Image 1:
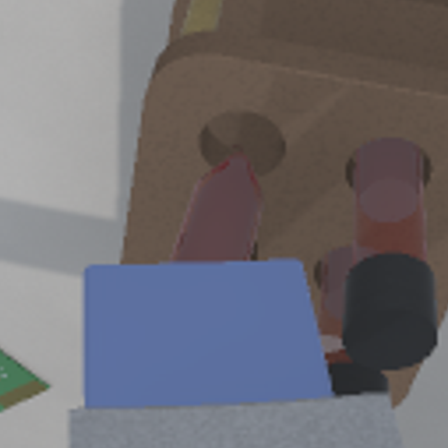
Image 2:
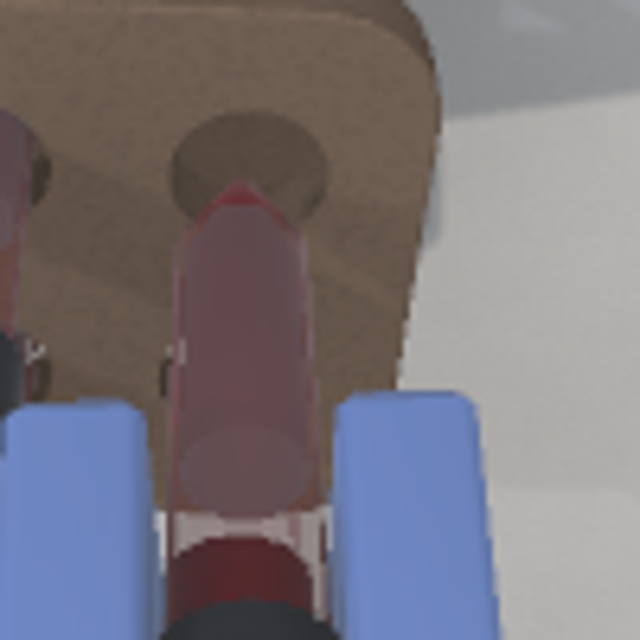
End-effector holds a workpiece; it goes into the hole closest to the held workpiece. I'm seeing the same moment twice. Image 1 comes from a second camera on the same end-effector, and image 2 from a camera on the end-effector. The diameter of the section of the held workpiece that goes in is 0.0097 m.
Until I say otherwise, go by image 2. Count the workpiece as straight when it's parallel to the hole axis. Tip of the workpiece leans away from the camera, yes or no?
Yes

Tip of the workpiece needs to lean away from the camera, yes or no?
No
